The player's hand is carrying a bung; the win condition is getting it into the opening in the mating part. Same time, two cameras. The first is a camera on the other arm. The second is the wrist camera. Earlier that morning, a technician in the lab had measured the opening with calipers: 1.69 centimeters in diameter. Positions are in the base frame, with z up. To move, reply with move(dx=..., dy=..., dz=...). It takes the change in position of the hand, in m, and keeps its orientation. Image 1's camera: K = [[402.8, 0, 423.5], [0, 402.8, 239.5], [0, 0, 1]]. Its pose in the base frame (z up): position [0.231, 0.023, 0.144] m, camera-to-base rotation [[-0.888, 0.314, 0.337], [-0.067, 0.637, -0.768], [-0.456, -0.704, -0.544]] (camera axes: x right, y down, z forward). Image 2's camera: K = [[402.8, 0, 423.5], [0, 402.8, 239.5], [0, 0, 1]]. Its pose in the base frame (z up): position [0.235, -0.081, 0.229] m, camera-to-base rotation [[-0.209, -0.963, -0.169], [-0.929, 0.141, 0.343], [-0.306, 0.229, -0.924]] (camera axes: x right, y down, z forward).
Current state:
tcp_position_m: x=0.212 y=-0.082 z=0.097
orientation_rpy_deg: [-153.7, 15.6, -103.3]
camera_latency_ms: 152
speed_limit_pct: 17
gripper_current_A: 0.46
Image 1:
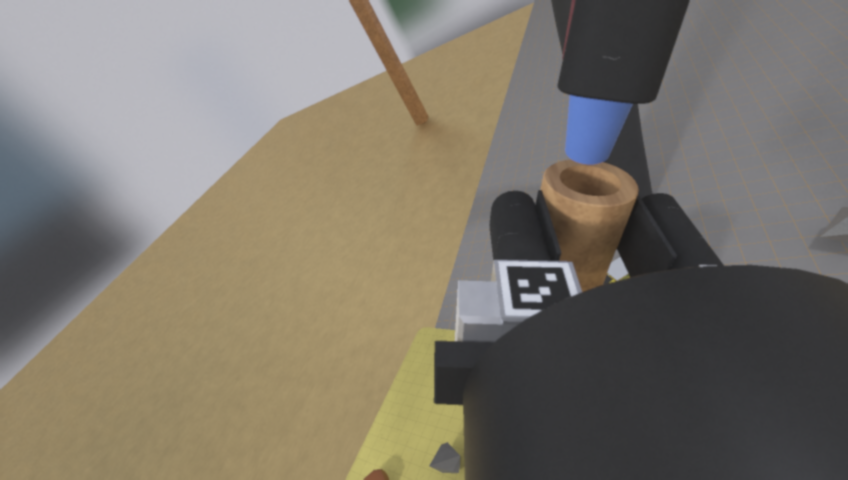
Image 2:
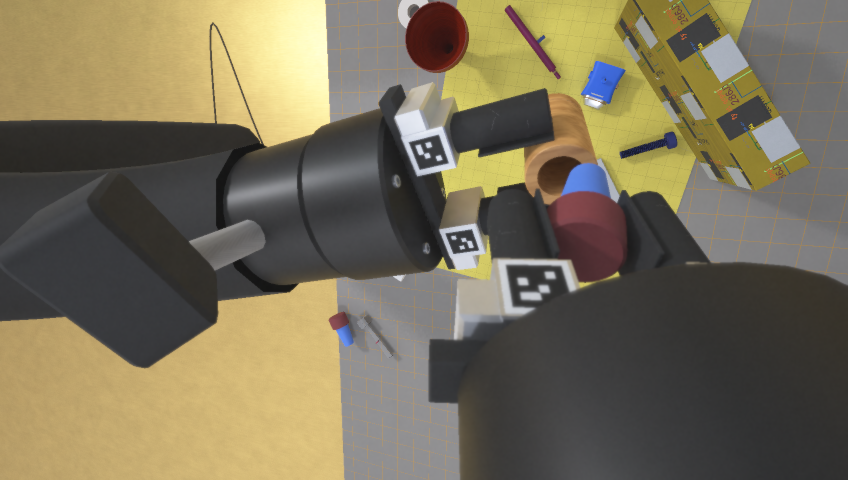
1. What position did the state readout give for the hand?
x=0.212 y=-0.082 z=0.097
